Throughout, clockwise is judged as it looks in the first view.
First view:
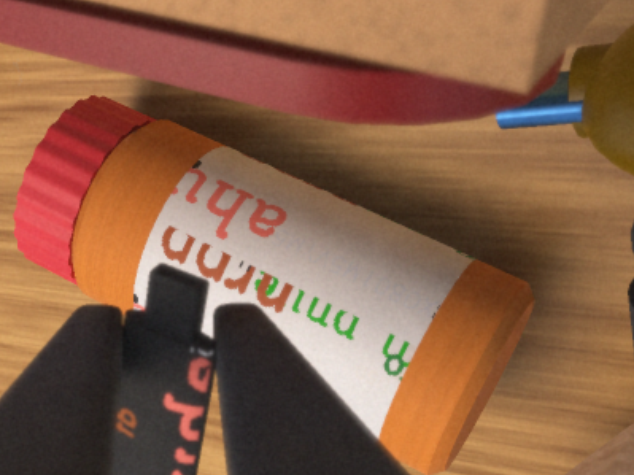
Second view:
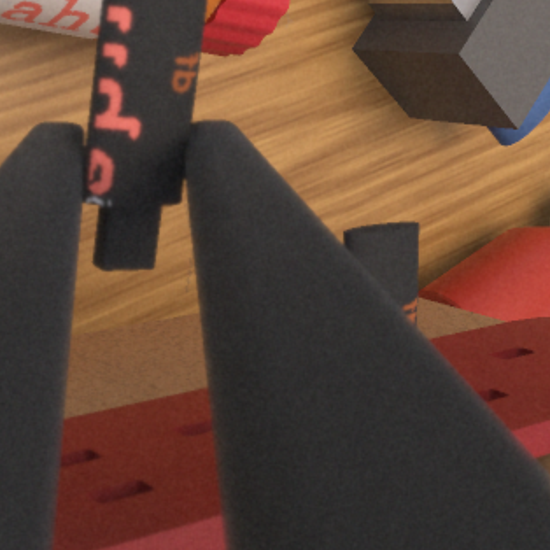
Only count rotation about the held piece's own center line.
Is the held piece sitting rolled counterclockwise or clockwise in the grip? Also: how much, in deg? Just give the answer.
30 deg clockwise

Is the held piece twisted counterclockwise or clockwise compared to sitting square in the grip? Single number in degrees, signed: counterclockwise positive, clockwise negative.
-30
